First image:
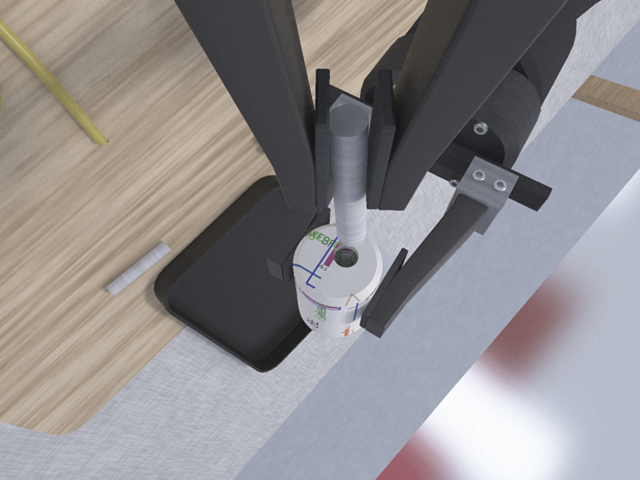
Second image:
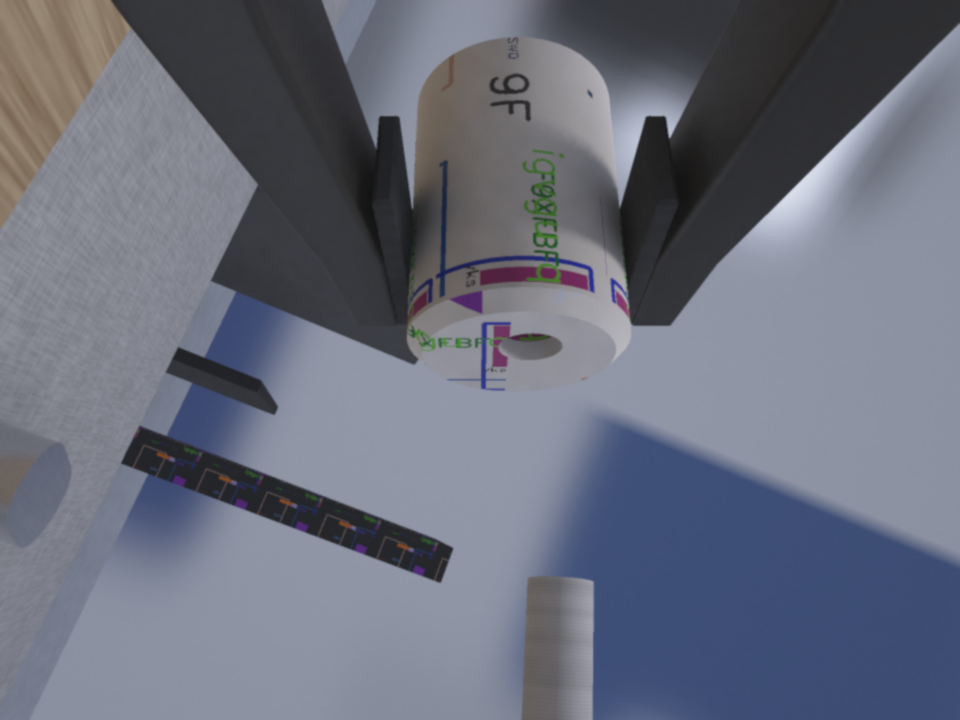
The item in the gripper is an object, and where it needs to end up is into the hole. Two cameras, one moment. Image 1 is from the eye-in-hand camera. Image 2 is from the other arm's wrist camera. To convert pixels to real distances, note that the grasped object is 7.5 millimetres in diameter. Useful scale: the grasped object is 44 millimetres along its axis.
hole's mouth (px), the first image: [346, 256]
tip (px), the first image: [351, 233]
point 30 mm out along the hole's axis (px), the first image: [351, 208]
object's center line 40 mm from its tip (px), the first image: [347, 133]
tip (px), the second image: [560, 580]
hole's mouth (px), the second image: [530, 347]
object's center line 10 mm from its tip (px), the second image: [557, 675]
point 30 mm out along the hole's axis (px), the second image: [538, 603]
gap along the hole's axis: 0.027 m
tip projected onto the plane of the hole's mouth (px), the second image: [551, 363]
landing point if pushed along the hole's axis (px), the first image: [346, 272]

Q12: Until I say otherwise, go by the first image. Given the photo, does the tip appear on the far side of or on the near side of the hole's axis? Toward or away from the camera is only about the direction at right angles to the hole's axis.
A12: near side

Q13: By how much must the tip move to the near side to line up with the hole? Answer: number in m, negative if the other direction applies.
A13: -0.006

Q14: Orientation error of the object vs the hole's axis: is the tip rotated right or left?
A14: right

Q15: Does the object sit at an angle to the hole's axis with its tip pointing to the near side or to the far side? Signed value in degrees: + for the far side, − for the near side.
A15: 0
